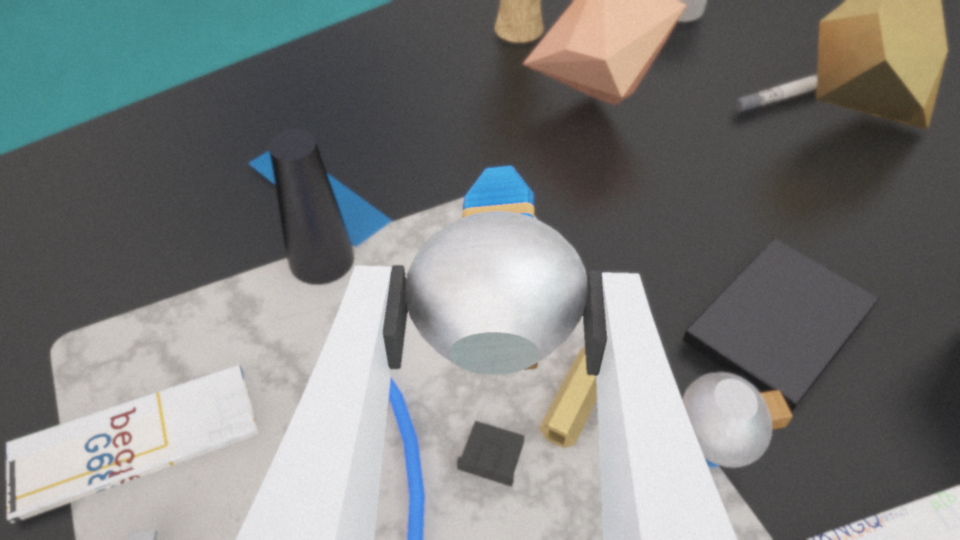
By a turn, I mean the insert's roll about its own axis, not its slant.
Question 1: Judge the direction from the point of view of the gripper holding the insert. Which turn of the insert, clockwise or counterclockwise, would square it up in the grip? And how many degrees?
clockwise, 10°

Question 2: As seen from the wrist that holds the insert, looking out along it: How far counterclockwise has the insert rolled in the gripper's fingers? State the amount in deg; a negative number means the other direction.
10

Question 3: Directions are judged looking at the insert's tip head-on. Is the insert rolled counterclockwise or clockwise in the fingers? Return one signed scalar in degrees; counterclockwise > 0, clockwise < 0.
-10
